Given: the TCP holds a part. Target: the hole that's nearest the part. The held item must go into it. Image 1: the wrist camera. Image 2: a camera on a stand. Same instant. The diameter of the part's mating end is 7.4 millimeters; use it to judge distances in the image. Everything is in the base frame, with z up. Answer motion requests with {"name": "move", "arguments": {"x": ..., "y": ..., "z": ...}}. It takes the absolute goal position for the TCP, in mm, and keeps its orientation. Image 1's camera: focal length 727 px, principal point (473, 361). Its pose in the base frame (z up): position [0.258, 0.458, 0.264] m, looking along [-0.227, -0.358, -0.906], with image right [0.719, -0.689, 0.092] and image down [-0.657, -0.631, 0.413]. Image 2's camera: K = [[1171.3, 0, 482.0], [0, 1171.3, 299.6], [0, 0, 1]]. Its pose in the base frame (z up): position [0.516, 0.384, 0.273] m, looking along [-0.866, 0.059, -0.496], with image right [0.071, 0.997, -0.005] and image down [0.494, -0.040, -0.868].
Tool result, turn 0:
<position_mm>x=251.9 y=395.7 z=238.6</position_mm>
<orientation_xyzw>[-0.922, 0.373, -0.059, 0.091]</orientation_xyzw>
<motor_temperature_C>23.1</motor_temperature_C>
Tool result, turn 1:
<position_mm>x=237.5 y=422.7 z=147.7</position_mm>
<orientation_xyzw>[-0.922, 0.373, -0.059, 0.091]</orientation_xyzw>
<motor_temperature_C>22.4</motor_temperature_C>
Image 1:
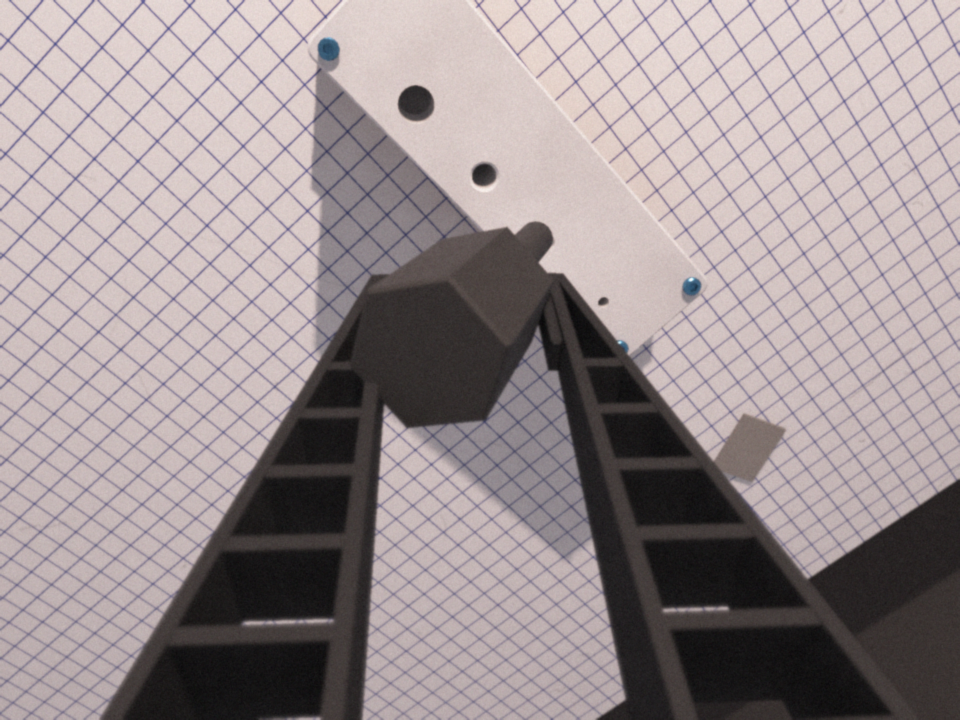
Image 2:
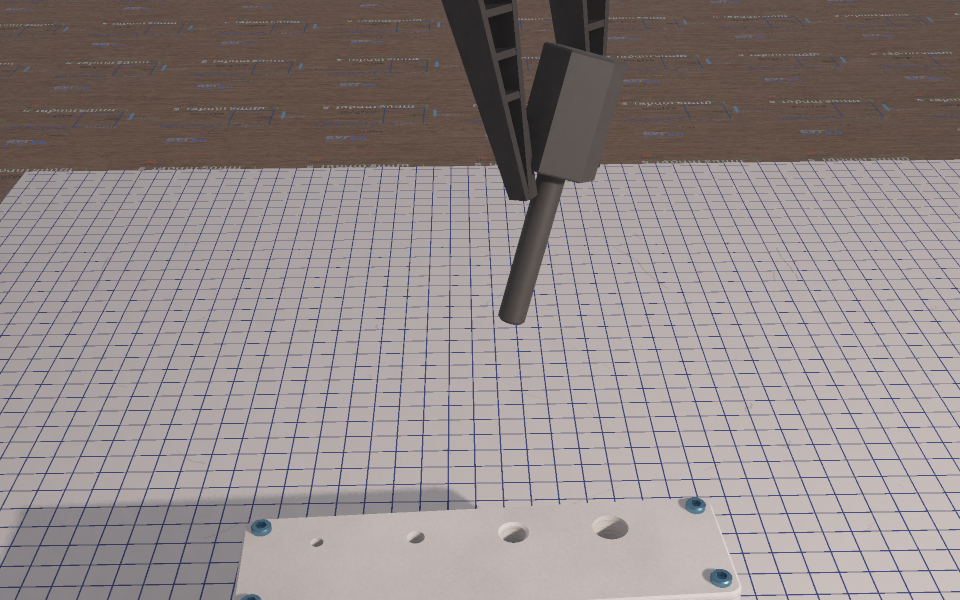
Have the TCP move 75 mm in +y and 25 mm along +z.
{"name": "move", "arguments": {"x": 237.5, "y": 497.7, "z": 172.7}}
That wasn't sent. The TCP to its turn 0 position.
{"name": "move", "arguments": {"x": 251.9, "y": 395.7, "z": 238.6}}
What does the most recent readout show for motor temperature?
22.4 C
